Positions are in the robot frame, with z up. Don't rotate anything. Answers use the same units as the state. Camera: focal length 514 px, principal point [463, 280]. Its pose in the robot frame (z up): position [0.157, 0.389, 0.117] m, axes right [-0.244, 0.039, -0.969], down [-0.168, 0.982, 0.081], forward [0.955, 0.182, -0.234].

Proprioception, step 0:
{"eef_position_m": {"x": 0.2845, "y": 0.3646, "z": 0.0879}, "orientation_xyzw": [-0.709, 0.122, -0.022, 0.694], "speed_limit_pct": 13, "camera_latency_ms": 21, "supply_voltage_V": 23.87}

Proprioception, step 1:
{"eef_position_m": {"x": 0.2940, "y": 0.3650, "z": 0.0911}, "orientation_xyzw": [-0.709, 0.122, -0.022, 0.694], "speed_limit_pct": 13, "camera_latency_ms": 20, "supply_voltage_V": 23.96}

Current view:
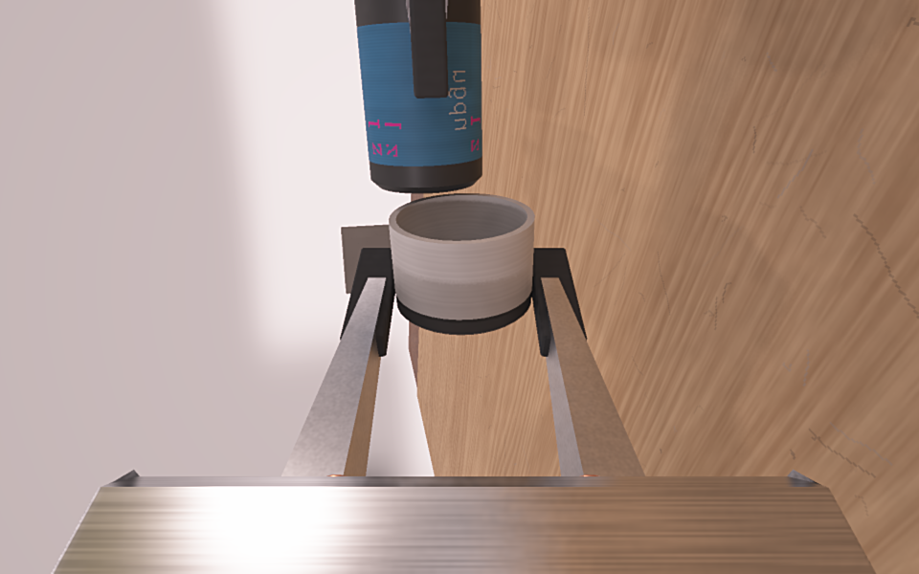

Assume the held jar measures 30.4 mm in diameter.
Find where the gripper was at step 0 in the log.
{"x": 0.2845, "y": 0.3646, "z": 0.0879}

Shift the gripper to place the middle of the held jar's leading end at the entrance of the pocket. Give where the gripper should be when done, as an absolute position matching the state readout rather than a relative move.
{"x": 0.2762, "y": 0.3732, "z": 0.0861}

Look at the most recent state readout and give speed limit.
13%
